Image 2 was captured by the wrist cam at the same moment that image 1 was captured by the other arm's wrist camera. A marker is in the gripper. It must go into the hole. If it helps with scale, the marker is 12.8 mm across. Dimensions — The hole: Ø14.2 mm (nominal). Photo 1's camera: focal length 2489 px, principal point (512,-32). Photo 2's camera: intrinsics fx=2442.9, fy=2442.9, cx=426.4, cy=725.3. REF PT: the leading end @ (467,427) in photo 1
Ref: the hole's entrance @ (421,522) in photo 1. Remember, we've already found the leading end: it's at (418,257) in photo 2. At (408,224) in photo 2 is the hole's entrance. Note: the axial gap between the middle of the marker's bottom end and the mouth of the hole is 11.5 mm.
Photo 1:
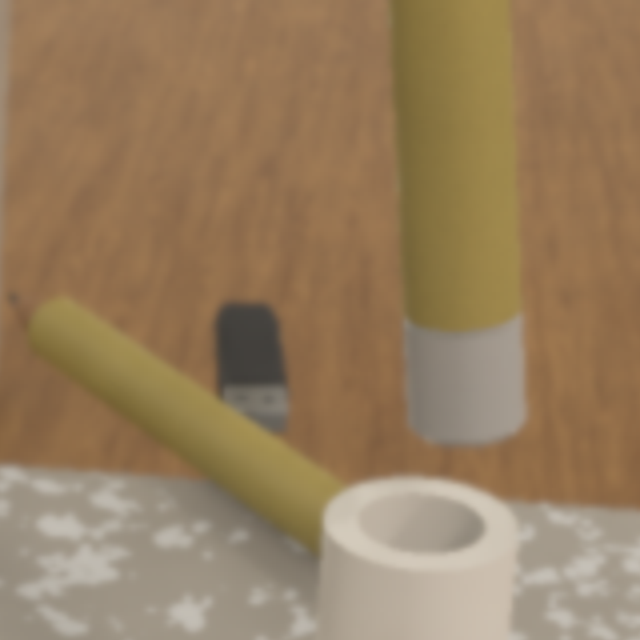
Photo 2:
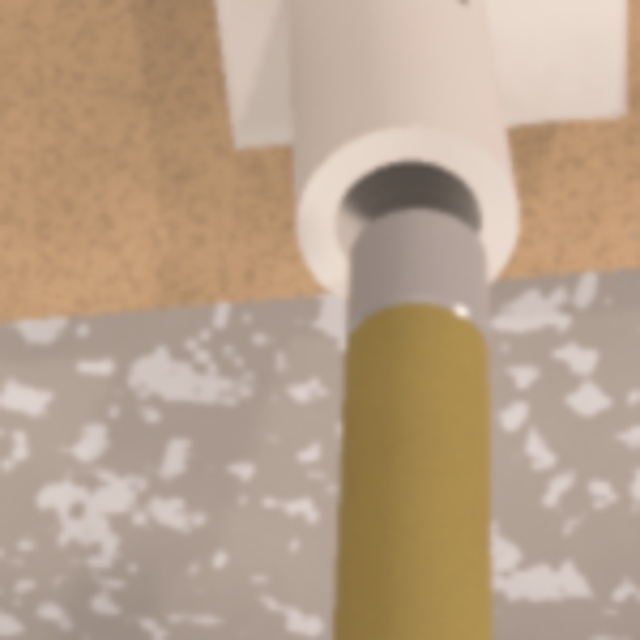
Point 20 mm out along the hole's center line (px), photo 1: (436,354)
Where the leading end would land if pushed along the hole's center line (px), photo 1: (458,523)
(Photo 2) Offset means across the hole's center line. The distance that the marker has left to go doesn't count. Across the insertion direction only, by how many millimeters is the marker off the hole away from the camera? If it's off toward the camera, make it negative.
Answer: -4.0 mm
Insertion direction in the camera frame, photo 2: [-0.06, -0.71, 0.70]
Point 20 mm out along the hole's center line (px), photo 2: (421,349)
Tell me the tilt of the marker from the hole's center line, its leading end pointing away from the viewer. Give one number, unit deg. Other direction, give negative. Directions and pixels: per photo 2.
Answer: -6
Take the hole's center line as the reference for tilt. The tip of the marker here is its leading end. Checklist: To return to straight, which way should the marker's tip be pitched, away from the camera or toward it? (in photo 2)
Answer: The tip should be pitched 6° away from the camera.
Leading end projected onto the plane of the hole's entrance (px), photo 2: (410,187)
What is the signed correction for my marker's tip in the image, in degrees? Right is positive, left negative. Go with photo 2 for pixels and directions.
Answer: -5°
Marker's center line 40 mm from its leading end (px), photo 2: (413,583)
